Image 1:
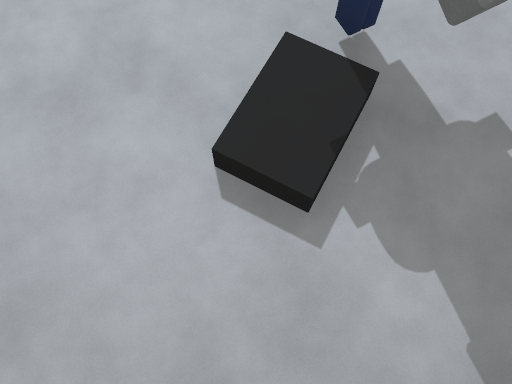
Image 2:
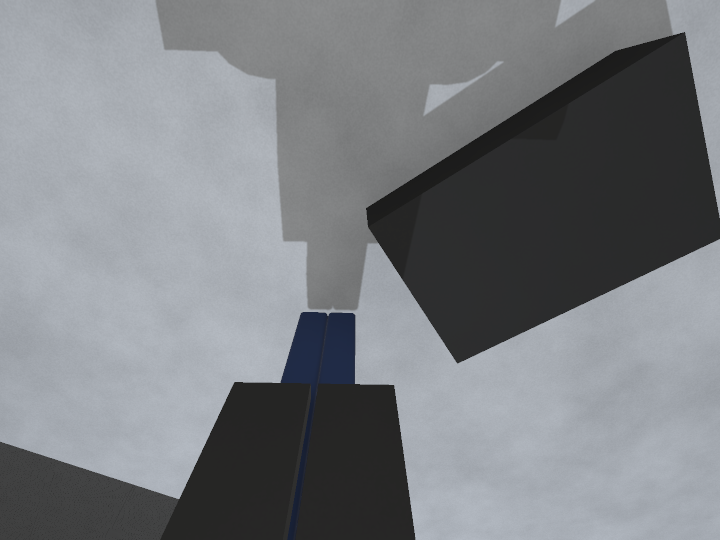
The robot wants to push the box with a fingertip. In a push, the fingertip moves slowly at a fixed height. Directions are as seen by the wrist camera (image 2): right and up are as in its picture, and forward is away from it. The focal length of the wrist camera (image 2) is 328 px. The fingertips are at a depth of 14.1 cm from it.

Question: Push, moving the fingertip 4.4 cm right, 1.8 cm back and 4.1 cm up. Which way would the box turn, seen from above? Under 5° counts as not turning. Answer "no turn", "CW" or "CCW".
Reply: CW

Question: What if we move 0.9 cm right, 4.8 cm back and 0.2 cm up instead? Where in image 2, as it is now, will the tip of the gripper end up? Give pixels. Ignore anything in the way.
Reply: (343, 355)
